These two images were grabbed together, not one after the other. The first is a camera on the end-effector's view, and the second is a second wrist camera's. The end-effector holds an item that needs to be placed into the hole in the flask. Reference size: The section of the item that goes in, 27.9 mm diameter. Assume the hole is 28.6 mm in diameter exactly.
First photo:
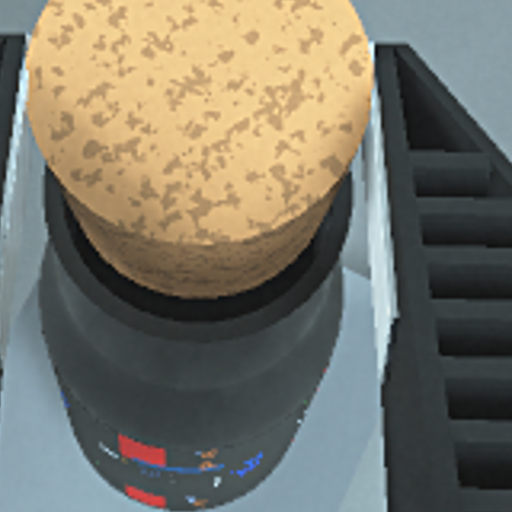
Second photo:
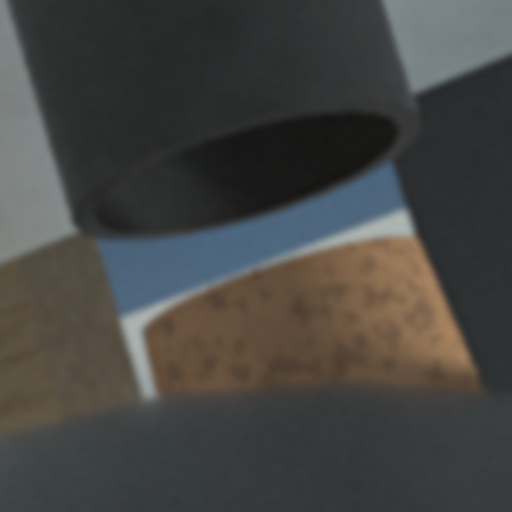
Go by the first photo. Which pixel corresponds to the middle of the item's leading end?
(200, 169)
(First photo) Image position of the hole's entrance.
(198, 188)
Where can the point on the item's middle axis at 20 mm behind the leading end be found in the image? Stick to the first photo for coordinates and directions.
(199, 96)
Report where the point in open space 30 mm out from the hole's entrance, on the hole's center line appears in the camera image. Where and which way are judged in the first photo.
(205, 87)
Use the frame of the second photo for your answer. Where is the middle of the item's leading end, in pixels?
(281, 289)
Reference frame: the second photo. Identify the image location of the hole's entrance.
(249, 177)
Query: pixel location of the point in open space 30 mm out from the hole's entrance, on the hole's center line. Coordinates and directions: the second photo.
(346, 495)
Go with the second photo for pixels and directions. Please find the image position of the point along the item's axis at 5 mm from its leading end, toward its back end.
(299, 342)
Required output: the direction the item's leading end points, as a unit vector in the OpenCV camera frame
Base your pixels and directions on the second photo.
[-0.32, -0.95, 0.05]
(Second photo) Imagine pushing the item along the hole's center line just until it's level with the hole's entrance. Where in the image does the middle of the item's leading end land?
(245, 173)
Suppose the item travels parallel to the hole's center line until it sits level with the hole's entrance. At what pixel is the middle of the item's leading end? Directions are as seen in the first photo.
(197, 201)
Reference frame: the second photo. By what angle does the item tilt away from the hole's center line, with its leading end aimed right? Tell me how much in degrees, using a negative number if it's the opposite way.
-2
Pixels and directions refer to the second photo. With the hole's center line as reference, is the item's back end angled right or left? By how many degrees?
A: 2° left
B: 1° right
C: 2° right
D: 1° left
C
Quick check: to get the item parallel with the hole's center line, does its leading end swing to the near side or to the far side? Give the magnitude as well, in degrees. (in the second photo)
far side, 1°
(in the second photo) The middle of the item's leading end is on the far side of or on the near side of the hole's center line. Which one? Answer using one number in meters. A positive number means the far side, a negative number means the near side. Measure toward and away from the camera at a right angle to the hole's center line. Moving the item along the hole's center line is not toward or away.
-0.0014
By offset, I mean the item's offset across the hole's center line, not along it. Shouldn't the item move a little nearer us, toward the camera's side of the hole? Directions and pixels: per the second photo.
No
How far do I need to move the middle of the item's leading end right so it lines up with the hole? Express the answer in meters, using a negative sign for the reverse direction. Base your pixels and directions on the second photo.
0.0002
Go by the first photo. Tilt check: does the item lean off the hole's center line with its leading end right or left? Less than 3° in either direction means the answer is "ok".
ok
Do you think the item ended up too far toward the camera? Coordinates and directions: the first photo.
Yes
